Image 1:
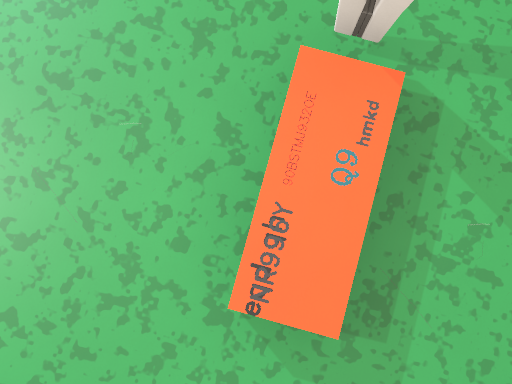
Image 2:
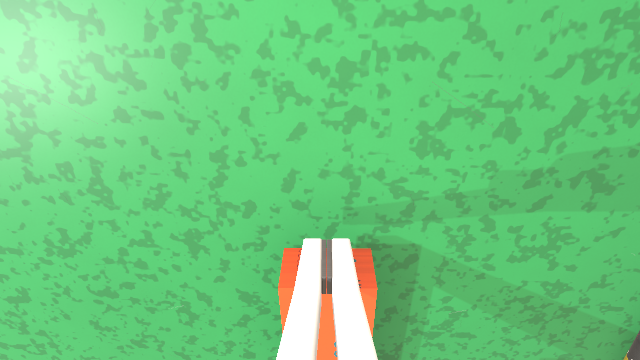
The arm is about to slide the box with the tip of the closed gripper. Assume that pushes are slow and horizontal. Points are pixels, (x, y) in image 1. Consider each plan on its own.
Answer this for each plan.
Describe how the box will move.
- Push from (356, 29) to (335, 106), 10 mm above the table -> It slides along with almost no turn.
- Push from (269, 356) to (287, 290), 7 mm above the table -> It slides along with almost no turn.
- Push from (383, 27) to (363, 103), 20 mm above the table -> It slides along with almost no turn.
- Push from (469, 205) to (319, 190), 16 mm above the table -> It slides along with almost no turn.
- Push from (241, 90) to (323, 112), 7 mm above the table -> It slides, and turns clockwise by about 20° (seen from above).
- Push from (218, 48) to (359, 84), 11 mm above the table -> It slides, and turns clockwise by about 30° (seen from above).
